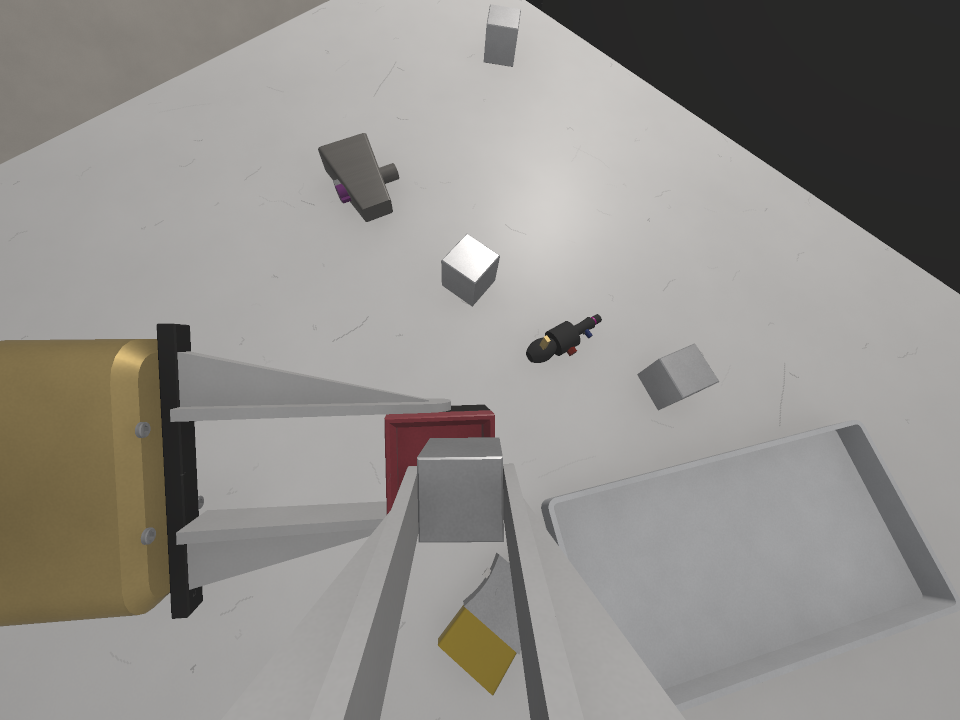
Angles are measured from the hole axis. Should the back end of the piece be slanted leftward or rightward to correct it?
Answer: It should be slanted rightward.
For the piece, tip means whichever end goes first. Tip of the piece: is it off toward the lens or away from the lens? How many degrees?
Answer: Away from the lens, 3.4°
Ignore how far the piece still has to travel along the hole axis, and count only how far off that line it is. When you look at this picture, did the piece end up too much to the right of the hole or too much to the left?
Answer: right
